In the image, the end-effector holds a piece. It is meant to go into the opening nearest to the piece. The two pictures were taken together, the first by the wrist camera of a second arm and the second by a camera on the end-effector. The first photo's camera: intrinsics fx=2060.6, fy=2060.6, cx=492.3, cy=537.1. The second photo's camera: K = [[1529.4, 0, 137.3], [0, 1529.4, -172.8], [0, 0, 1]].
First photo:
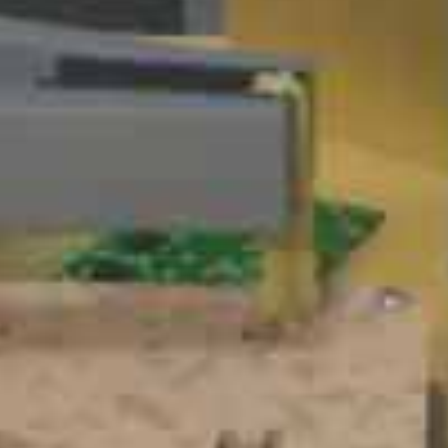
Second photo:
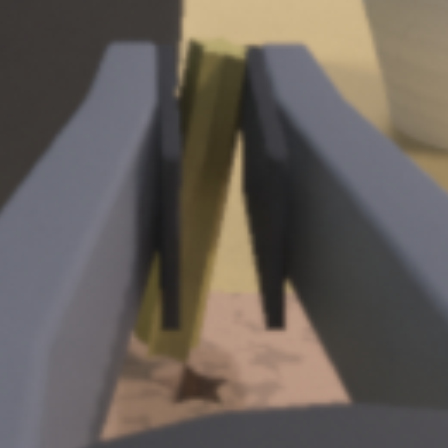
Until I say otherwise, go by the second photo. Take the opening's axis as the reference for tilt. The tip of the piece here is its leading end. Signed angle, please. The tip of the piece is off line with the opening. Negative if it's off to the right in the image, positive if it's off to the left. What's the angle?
6°
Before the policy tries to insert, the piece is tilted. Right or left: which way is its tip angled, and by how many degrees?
Left, 6 degrees
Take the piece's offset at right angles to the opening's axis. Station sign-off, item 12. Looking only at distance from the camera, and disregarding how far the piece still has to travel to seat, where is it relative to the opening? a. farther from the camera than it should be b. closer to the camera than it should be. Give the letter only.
a
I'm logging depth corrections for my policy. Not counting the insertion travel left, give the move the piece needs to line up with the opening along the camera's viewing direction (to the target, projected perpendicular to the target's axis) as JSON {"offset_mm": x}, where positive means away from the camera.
{"offset_mm": -3.2}
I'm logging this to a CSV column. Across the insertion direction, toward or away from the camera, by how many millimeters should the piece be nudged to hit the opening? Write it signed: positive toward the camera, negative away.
3.2
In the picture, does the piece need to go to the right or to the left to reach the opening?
It needs to go to the right.
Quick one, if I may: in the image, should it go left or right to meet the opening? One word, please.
right
